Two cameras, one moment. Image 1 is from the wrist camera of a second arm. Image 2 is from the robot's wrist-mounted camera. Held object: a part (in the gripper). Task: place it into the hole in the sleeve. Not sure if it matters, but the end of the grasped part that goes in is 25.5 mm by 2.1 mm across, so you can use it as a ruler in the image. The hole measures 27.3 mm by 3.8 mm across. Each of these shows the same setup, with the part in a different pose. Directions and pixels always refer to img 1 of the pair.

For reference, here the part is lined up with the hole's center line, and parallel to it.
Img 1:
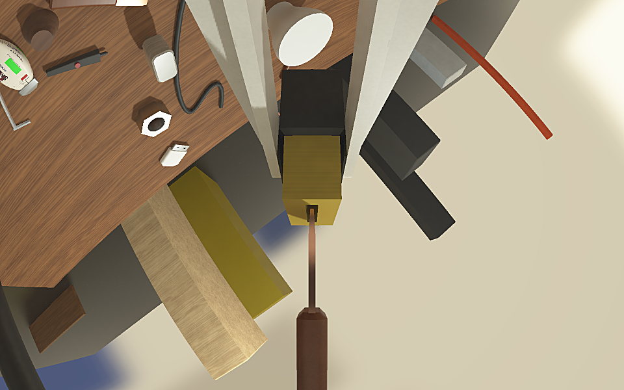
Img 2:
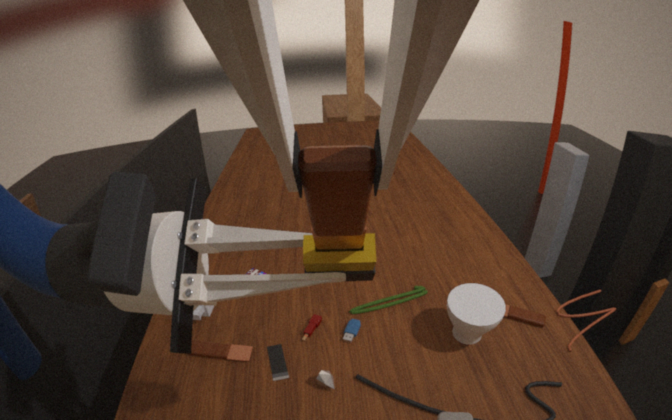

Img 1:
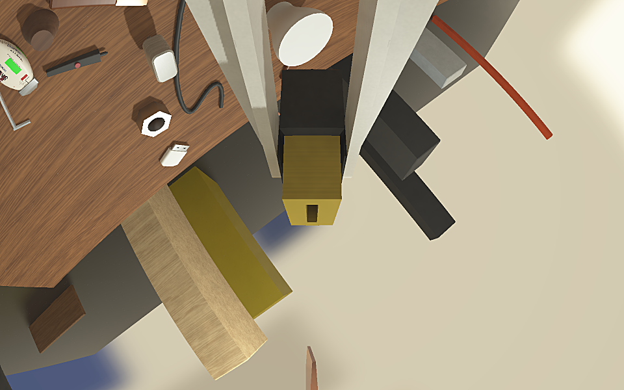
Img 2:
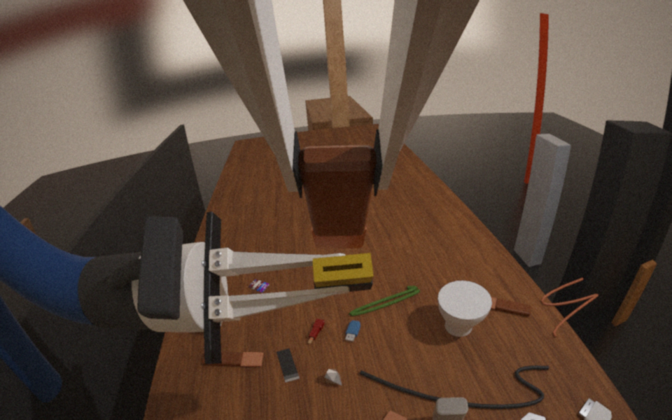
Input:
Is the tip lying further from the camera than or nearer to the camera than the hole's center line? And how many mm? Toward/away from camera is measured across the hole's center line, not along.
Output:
2.2 mm nearer
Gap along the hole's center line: 46.2 mm

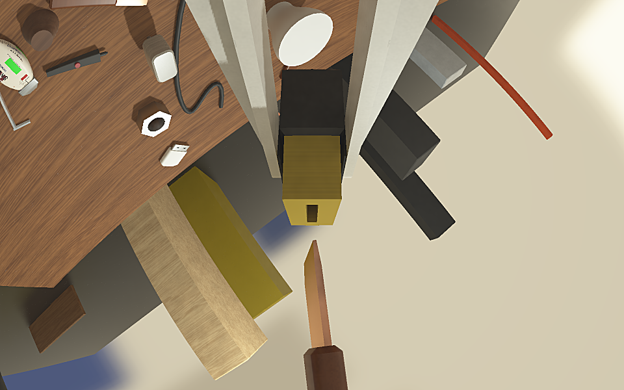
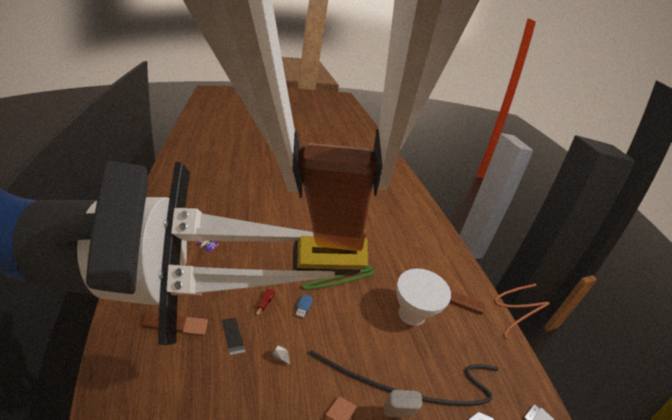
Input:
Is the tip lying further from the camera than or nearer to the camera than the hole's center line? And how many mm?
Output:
0.1 mm nearer
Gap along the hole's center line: 13.0 mm

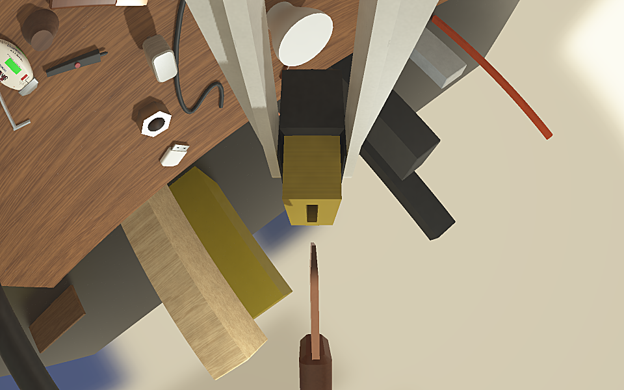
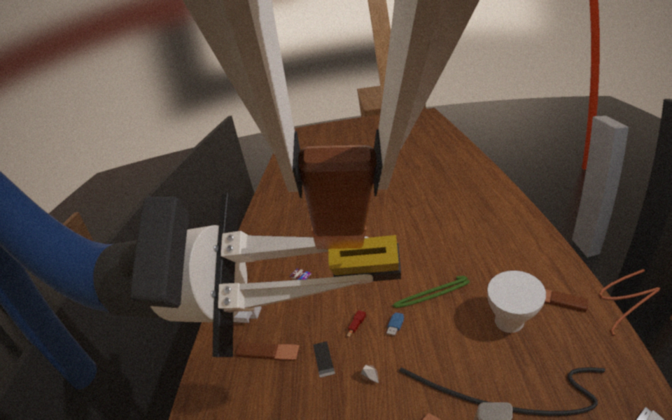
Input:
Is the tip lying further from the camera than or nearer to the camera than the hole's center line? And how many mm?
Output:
11.8 mm nearer
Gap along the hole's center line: 11.4 mm

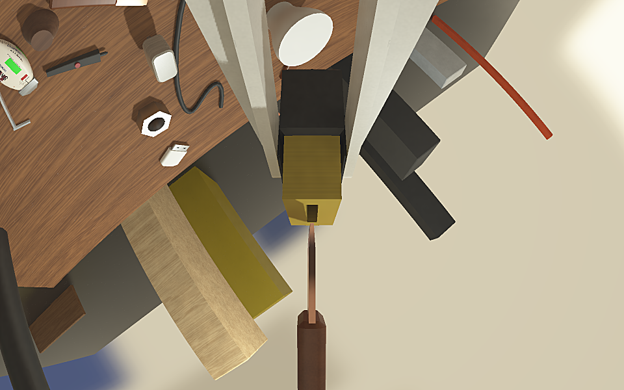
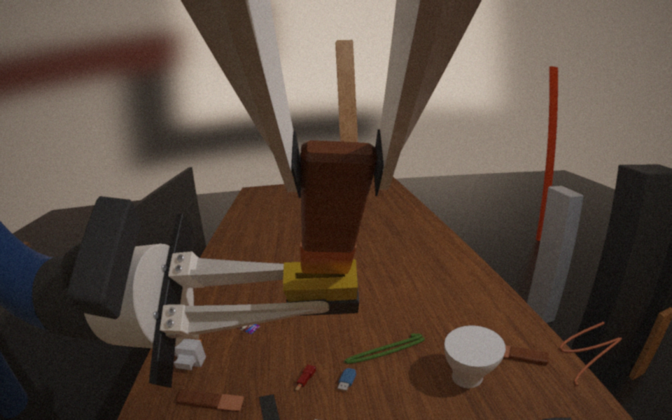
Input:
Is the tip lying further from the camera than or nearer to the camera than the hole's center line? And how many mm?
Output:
3.0 mm further
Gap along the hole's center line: 3.4 mm
